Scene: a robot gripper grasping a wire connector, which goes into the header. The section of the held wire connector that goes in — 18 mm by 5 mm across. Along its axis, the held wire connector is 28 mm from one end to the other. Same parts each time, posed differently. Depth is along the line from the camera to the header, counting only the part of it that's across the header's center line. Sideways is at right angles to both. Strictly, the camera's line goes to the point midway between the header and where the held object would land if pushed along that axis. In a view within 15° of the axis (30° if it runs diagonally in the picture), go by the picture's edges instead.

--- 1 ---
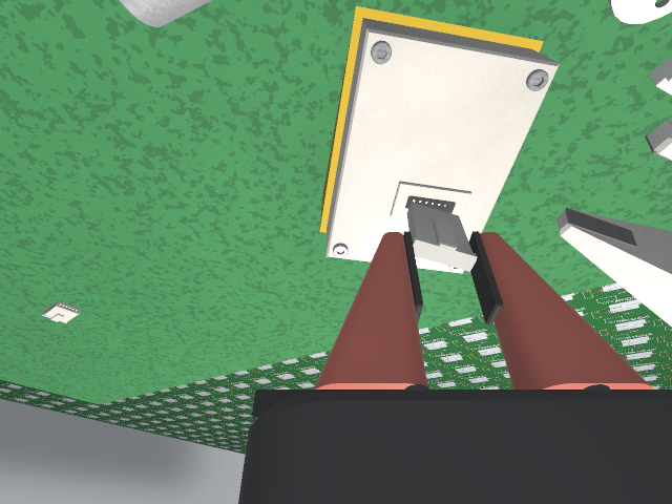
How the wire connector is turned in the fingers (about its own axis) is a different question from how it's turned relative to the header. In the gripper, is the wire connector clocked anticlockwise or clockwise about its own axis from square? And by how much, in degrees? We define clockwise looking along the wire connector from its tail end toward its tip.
clockwise, 14.9°
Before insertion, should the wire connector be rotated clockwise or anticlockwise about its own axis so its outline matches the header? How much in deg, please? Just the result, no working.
anticlockwise, 5.6°
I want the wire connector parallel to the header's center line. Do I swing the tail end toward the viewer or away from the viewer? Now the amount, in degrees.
away, 7.8°
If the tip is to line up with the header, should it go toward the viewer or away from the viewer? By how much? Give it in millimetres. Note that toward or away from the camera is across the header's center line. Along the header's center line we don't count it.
away, 2.6 mm
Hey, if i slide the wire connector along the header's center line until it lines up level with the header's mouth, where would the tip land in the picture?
x=427, y=200
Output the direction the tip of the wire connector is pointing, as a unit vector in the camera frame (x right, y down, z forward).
[0.10, -0.52, 0.85]

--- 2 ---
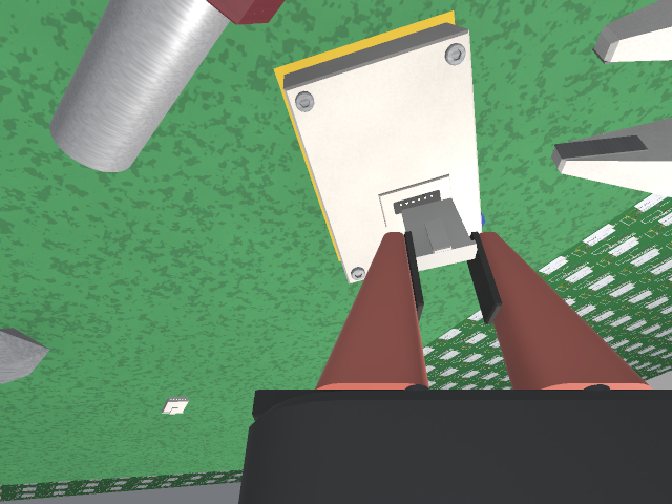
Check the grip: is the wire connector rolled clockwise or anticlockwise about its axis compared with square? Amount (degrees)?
anticlockwise, 16.6°
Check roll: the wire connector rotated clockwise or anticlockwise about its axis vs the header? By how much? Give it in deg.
anticlockwise, 1.3°
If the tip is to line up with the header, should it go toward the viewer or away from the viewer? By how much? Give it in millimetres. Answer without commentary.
away, 4.4 mm
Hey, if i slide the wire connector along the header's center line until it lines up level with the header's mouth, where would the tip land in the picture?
x=416, y=191
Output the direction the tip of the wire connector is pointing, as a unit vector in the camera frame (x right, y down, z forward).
[0.00, -0.61, 0.79]

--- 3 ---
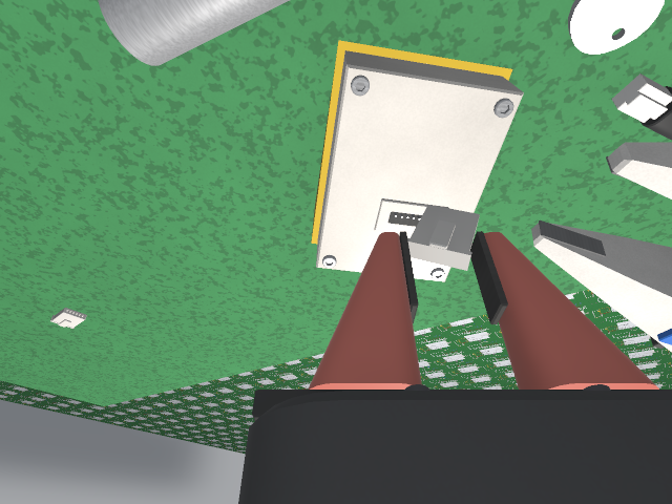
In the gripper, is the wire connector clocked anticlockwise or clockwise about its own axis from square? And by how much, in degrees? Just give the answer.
clockwise, 0.8°
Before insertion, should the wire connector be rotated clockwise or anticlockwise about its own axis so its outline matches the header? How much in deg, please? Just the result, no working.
clockwise, 8.4°
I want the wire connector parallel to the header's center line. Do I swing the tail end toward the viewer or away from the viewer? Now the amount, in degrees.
away, 13.5°
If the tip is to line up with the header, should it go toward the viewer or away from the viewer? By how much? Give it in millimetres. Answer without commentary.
away, 8.7 mm
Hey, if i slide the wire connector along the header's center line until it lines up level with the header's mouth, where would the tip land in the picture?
x=441, y=189
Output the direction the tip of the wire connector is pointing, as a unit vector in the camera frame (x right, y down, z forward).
[0.40, -0.51, 0.76]

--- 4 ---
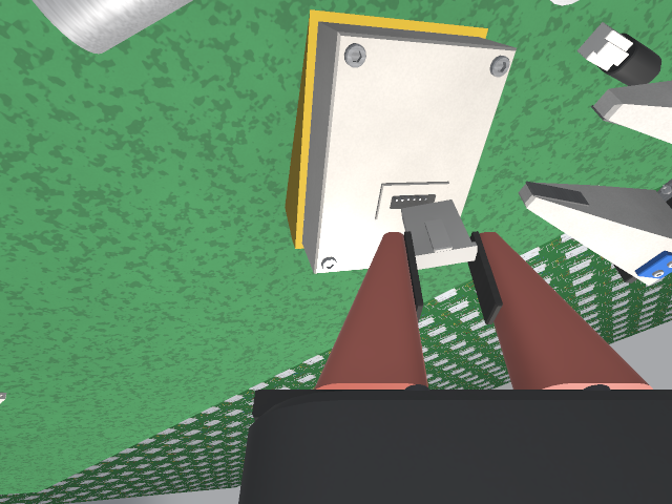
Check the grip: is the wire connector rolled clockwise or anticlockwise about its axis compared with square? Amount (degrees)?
anticlockwise, 12.2°
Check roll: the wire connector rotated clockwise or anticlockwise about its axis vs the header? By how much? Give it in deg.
anticlockwise, 18.8°
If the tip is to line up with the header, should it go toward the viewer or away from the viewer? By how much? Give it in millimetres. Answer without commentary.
away, 2.3 mm
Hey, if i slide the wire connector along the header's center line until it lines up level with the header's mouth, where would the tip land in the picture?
x=413, y=195
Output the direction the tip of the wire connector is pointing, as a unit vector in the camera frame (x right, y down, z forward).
[0.00, -0.61, 0.79]

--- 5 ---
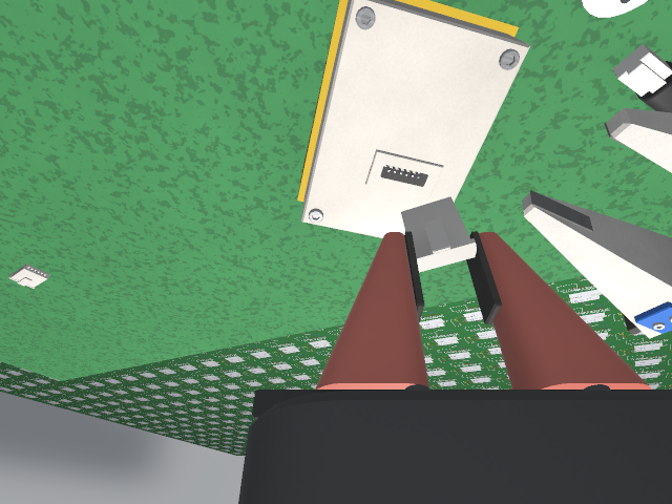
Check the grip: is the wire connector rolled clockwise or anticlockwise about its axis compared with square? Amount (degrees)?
anticlockwise, 20.4°
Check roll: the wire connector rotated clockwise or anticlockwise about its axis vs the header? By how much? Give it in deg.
anticlockwise, 34.2°
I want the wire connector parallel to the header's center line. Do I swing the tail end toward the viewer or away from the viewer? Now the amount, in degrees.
0.0°
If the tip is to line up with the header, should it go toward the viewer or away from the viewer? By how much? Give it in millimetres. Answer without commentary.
toward, 3.2 mm
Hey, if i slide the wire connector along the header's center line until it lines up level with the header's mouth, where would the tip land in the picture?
x=416, y=179
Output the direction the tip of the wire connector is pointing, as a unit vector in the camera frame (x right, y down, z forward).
[0.00, -0.61, 0.79]
